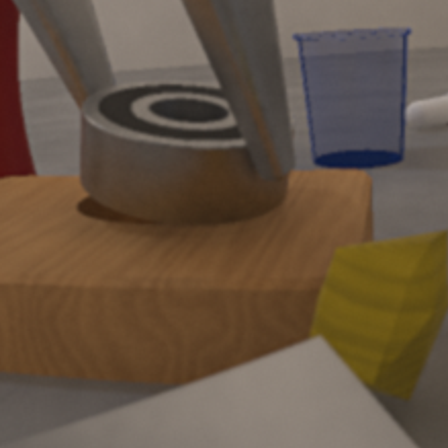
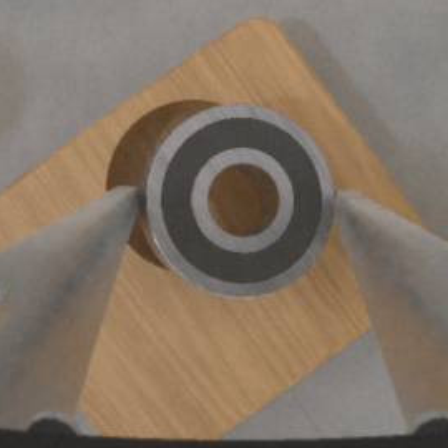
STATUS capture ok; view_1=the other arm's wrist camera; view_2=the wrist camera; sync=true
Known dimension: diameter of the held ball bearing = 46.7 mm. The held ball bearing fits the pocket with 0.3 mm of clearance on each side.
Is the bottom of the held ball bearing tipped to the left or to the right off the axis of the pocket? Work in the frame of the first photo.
left
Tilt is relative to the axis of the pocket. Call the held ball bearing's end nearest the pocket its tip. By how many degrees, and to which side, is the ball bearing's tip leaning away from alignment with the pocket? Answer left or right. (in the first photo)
8 degrees, left
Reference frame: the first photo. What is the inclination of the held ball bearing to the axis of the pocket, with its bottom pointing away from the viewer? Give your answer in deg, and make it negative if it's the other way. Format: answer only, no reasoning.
11
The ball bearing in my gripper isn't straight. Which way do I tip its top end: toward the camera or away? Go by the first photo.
Away from the camera.
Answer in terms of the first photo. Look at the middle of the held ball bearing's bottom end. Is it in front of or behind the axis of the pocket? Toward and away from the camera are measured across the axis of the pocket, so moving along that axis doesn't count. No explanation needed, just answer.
in front
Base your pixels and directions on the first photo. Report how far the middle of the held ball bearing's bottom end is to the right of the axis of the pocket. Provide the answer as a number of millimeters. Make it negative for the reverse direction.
2
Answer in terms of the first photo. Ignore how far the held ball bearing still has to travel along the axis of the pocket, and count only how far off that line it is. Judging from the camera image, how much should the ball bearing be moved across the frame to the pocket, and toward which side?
2 mm toward the left
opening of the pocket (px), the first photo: (175, 197)
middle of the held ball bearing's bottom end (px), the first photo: (183, 179)
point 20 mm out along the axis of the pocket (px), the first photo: (168, 113)
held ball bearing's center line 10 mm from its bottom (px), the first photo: (186, 137)
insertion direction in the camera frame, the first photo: [0.08, 0.99, 0.14]
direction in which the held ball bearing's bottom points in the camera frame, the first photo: [-0.06, 0.94, 0.33]
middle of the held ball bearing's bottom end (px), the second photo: (228, 202)
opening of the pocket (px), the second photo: (192, 186)
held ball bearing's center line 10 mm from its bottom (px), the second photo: (237, 201)
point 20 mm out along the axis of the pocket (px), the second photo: (188, 180)
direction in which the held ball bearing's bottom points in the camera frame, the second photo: [-0.35, 0.13, 0.93]
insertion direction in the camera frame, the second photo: [-0.12, 0.14, 0.98]
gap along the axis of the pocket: 6 mm
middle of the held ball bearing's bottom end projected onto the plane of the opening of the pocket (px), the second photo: (228, 203)
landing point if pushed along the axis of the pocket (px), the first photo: (185, 206)
